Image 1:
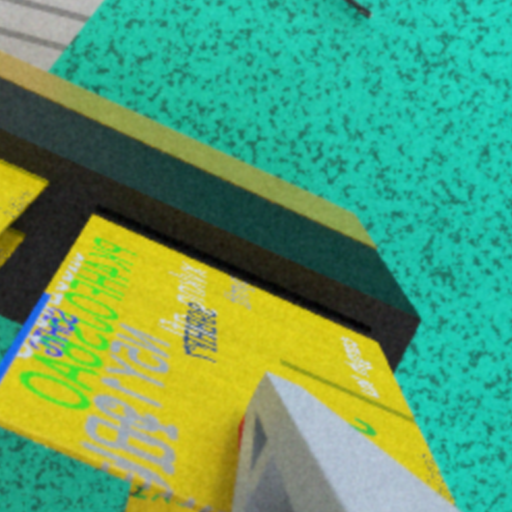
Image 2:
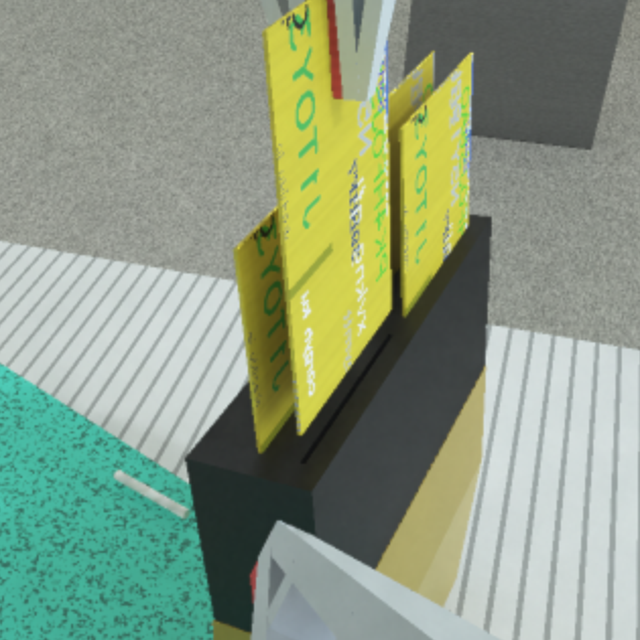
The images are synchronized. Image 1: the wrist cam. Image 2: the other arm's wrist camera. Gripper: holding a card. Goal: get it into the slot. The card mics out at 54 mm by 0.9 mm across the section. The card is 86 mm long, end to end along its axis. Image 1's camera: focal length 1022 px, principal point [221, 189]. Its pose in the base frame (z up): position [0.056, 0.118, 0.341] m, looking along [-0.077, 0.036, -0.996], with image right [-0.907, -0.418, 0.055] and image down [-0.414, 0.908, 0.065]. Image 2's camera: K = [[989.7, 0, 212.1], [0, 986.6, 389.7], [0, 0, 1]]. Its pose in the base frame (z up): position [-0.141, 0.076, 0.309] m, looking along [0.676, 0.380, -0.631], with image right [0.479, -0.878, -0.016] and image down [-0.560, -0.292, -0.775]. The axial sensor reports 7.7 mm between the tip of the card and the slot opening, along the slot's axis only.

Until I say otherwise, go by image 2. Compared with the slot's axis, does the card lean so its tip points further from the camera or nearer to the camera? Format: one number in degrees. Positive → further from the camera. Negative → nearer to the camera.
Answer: 0

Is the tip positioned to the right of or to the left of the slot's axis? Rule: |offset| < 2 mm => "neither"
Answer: neither

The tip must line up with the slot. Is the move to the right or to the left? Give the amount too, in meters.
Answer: right, 0.0001 m
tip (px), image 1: [235, 281]
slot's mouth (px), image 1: [235, 269]
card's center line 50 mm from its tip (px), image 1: [242, 385]
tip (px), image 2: [348, 367]
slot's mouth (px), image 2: [349, 394]
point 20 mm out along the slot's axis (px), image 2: [346, 323]
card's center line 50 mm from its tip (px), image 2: [338, 168]
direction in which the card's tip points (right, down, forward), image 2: [0.12, 0.81, 0.58]
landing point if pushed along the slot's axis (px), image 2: [349, 394]
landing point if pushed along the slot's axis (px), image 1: [235, 269]

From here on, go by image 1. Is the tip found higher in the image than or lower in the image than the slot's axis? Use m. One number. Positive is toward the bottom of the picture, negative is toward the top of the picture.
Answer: +0.0001

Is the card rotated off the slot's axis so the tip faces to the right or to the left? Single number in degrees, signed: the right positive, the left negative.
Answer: 0
